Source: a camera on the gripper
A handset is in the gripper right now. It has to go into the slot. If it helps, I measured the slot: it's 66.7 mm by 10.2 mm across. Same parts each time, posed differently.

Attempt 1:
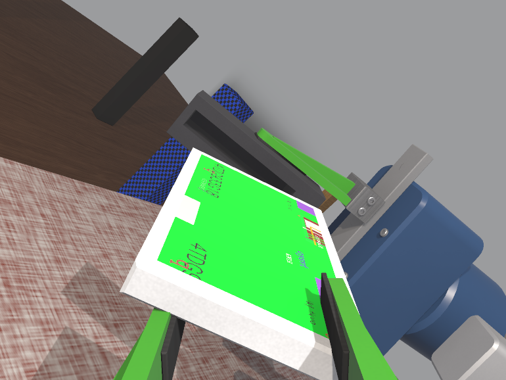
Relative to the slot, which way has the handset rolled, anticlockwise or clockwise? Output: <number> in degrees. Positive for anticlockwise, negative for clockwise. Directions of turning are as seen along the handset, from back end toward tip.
13
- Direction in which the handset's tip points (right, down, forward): [-0.01, -0.24, 0.97]

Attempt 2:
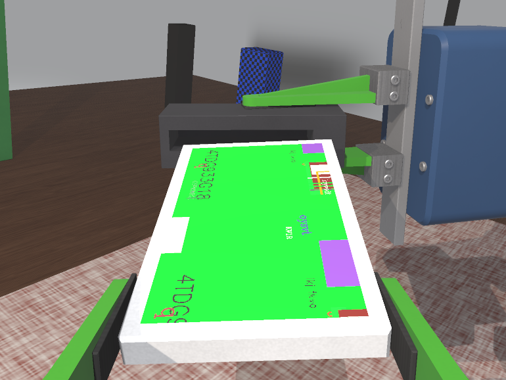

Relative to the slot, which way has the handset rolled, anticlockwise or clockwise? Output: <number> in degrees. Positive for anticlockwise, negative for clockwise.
3
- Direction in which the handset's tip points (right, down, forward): [0.01, -0.42, 0.91]
